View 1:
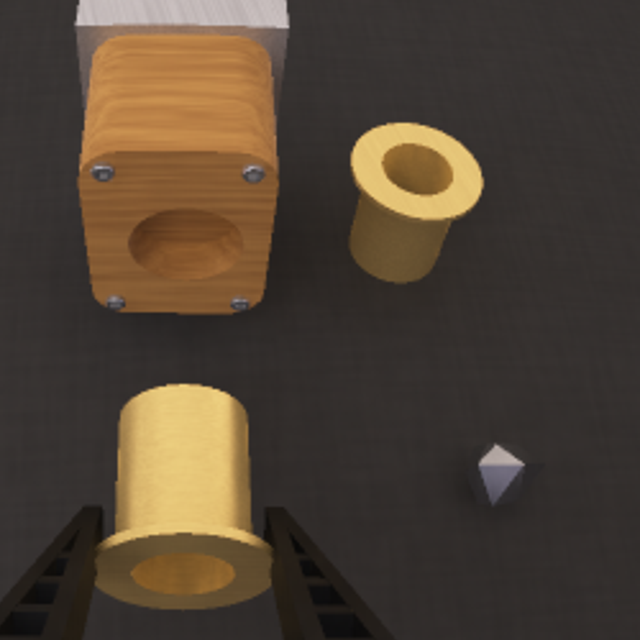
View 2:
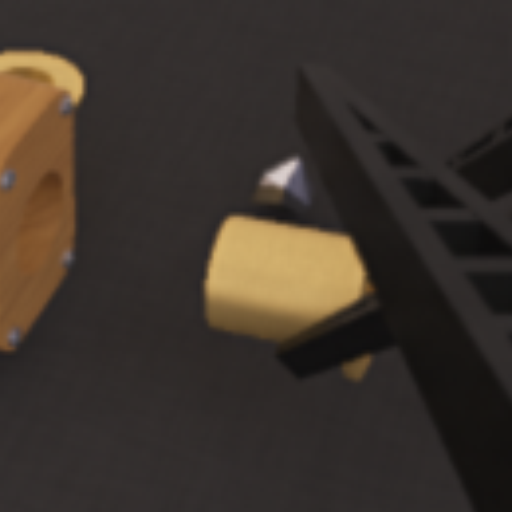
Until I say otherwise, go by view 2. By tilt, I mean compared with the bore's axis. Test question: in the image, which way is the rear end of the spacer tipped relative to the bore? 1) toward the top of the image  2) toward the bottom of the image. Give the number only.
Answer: 1
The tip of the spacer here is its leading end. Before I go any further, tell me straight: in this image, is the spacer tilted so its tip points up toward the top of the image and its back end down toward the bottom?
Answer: No
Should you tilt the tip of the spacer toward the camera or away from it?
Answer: toward
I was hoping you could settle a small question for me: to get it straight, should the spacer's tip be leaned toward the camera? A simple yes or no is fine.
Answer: Yes
